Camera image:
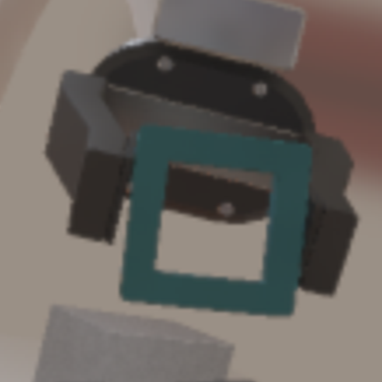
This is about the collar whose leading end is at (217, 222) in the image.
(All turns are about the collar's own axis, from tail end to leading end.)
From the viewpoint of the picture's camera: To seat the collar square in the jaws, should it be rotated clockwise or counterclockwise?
clockwise
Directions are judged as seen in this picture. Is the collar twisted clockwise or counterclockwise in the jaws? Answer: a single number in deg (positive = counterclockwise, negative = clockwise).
7
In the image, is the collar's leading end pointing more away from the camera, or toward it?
toward
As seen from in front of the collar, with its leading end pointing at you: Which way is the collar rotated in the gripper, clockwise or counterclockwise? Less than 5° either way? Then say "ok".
counterclockwise
